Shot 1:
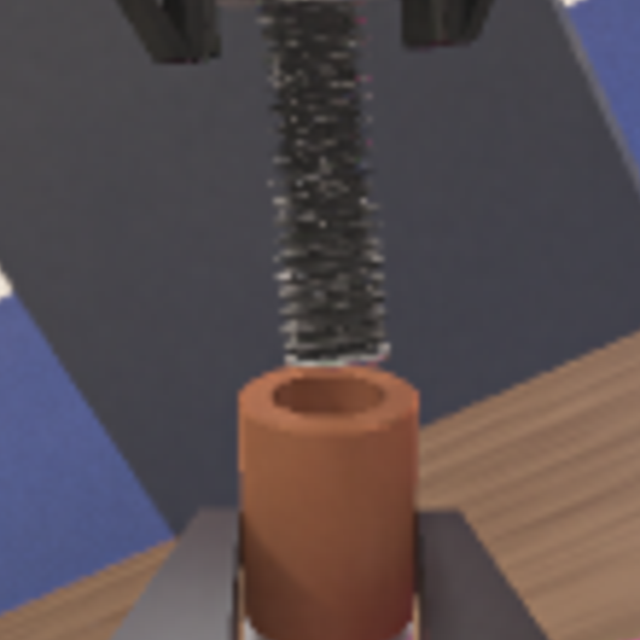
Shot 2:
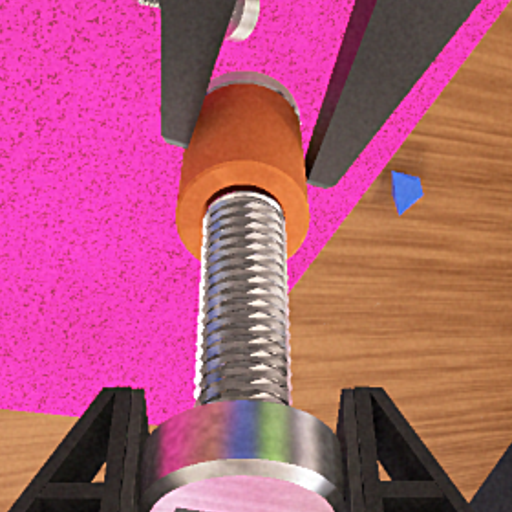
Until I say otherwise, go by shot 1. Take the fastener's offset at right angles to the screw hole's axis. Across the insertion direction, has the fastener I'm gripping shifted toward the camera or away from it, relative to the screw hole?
It has shifted toward the camera.

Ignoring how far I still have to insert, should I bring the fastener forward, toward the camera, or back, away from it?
I should bring it back.

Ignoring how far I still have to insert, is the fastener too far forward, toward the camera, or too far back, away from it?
It's too far forward.

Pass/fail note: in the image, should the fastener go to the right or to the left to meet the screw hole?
To the left

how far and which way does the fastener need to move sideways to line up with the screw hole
1 mm left

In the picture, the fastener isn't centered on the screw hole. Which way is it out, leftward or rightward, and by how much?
Rightward, 1 mm

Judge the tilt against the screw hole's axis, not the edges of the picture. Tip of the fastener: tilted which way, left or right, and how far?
4° to the right

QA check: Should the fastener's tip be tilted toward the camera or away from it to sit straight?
The tip should be tilted 12° away from the camera.
